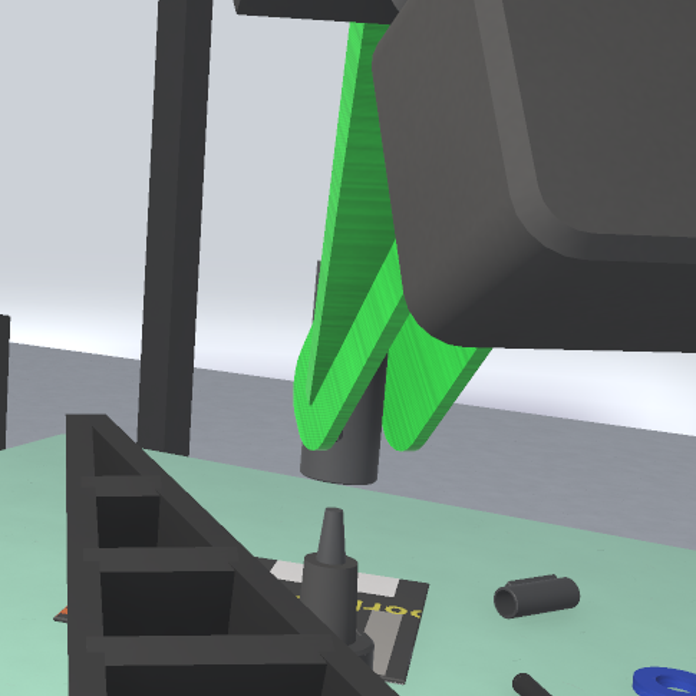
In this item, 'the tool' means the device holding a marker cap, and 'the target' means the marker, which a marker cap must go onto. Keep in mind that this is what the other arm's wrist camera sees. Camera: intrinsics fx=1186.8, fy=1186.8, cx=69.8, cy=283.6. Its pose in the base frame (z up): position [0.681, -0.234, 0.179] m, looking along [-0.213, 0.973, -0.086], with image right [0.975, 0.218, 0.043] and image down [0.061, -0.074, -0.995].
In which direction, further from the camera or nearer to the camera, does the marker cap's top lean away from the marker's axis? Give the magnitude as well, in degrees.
further, 1.6°
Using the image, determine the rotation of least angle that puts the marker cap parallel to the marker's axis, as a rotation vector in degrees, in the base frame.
[2, -1, 0]
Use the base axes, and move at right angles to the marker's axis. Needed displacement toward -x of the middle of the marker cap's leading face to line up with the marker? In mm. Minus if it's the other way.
0.3
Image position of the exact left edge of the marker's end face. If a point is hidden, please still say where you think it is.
(325, 508)
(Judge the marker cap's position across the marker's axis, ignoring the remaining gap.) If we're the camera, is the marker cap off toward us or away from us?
toward us
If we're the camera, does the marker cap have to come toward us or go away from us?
away from us
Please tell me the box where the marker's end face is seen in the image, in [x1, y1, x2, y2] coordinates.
[325, 507, 343, 512]
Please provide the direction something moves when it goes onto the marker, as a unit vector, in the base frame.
[0.00, 0.00, -1.00]
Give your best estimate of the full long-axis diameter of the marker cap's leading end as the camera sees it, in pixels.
78 px
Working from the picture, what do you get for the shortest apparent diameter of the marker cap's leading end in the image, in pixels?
15 px
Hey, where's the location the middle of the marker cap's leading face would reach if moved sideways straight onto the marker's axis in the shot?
(336, 473)
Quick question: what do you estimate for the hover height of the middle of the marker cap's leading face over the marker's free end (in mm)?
6.6 mm
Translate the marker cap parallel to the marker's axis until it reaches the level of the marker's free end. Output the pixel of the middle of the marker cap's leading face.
(335, 512)
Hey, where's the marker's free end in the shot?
(334, 509)
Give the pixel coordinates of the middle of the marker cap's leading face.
(338, 476)
